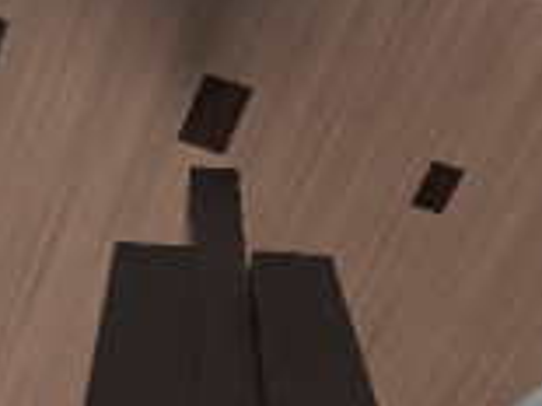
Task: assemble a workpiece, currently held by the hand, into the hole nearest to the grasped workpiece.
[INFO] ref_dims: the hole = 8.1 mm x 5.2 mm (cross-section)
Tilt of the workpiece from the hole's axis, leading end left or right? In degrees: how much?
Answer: 0 deg
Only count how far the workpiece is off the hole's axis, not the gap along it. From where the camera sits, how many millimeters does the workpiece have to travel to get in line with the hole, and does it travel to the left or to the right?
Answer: 0.9 mm, to the right
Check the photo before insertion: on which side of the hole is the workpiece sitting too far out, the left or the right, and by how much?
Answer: The left, 0.9 mm
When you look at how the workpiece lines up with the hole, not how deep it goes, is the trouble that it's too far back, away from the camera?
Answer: Yes
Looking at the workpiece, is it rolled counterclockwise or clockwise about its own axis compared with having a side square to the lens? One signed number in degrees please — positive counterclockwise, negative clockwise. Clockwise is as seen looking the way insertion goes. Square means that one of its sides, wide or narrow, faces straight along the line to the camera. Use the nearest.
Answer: -8
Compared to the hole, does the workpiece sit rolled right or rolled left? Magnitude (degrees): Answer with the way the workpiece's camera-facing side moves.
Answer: 16 deg left
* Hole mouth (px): (214, 115)
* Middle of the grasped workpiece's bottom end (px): (210, 201)
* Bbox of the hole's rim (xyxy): [176, 73, 253, 155]
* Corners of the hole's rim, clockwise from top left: (205, 73), (253, 89), (223, 155), (176, 140)
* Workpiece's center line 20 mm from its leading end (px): (216, 322)
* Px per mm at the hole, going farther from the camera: 8.7
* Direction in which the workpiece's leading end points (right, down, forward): [0.07, -0.51, 0.86]
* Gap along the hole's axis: 13.7 mm
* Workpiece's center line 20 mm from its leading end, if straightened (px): (216, 322)
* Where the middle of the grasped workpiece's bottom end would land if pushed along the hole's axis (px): (207, 134)
